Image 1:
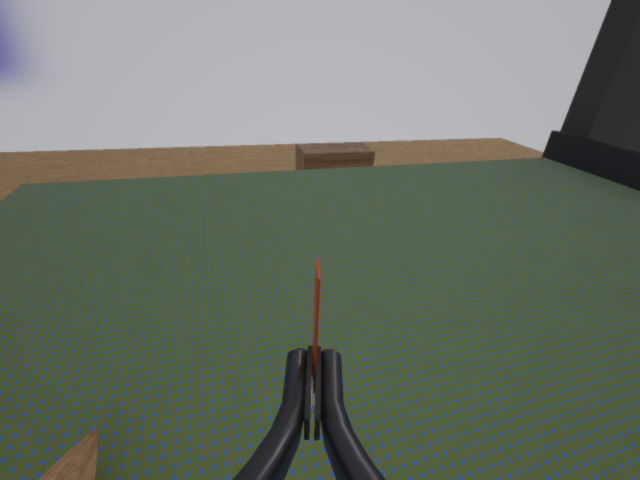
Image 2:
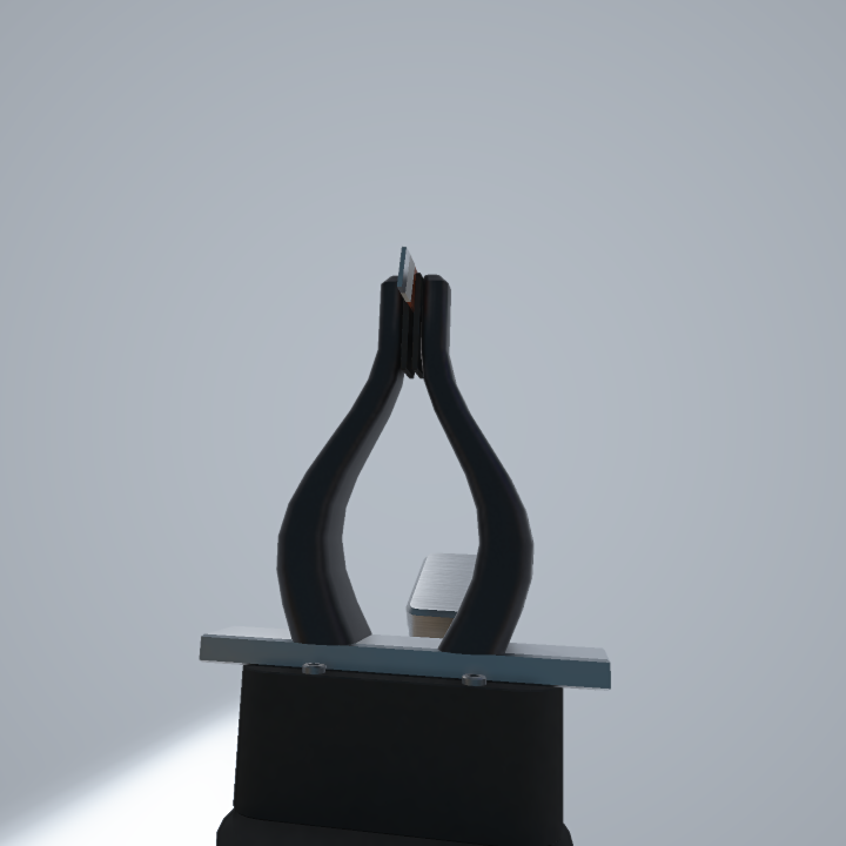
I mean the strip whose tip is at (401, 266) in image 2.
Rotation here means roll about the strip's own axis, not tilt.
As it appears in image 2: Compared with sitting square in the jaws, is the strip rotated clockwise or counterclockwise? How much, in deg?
Clockwise, 4°
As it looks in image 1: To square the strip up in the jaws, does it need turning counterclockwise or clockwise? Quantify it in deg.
Clockwise, 4°
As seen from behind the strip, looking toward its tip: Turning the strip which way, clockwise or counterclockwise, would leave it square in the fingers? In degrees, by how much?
Clockwise, 4°
